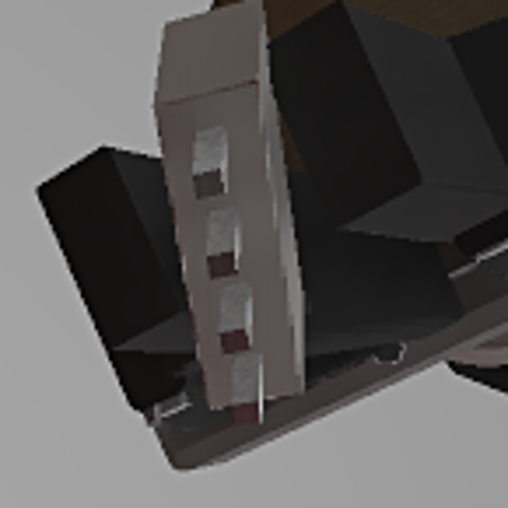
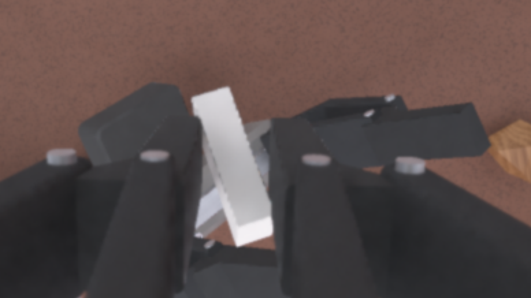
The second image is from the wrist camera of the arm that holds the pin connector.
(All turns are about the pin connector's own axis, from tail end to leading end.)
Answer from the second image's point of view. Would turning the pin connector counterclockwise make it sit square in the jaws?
no
